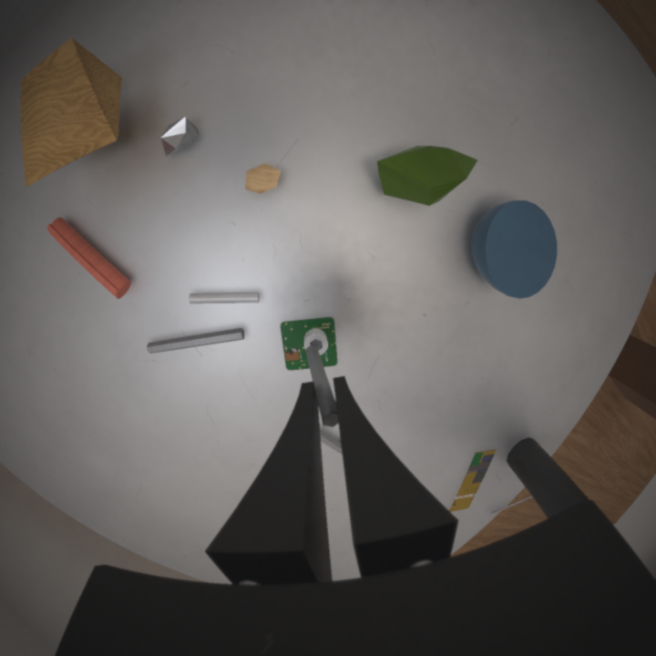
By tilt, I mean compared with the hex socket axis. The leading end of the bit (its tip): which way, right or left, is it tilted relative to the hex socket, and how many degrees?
Left, 4.2°

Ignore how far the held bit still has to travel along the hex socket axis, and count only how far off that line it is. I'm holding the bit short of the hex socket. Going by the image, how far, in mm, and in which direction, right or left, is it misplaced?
3.3 mm, left

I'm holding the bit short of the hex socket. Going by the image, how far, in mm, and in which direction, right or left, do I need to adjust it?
3.3 mm, right
